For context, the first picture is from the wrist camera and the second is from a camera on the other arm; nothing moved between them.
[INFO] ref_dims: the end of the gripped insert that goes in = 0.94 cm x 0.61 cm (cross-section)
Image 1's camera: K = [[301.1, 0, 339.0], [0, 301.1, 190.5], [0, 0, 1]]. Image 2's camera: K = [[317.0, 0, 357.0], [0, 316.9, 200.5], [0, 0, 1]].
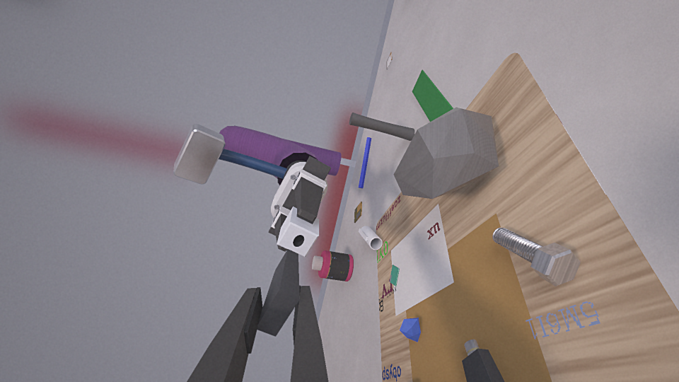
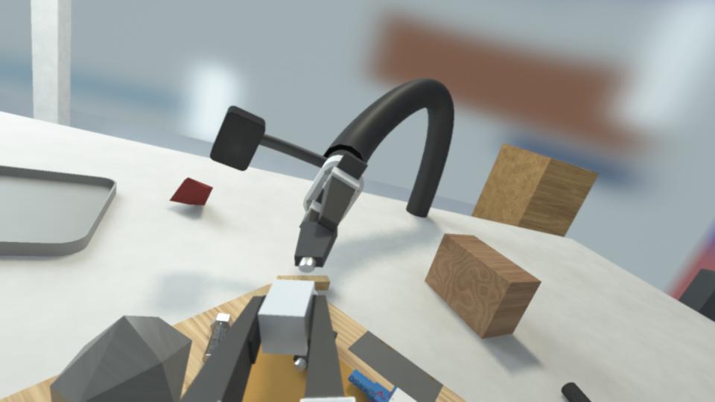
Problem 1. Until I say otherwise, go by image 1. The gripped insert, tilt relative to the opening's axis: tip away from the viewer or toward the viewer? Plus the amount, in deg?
0°

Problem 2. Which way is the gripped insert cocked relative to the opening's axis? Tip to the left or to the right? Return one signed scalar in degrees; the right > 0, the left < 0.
0

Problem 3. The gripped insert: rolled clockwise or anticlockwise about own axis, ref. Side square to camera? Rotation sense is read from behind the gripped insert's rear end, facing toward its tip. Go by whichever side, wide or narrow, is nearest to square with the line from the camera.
clockwise

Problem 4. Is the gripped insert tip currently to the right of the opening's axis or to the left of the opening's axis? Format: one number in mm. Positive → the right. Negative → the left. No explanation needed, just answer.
-5.6

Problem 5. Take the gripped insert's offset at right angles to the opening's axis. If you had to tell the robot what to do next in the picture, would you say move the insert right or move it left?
I'd say move it right.

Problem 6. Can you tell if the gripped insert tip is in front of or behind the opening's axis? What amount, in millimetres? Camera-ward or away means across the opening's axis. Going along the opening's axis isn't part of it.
in front, 0.2 mm

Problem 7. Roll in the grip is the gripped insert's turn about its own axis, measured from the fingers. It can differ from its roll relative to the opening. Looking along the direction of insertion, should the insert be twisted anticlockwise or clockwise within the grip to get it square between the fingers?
anticlockwise

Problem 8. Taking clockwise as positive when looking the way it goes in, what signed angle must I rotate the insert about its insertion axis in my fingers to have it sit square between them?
-31°

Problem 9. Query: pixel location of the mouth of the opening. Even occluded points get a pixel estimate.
(298, 240)

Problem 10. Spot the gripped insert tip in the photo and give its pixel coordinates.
(287, 255)

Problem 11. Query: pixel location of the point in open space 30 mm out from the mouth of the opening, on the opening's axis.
(295, 266)

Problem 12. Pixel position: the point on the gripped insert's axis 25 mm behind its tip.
(283, 280)

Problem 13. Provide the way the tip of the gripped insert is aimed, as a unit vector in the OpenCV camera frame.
[-0.06, -0.35, 0.93]

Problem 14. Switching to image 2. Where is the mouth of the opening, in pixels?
(296, 298)

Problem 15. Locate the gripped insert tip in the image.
(306, 268)

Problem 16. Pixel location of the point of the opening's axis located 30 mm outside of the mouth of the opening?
(307, 266)

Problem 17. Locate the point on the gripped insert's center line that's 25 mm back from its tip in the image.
(313, 246)

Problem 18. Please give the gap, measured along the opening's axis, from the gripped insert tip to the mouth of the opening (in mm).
19.6 mm

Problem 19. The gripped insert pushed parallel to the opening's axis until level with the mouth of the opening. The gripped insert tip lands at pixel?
(298, 289)

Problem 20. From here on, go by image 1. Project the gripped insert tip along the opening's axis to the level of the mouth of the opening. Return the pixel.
(290, 239)
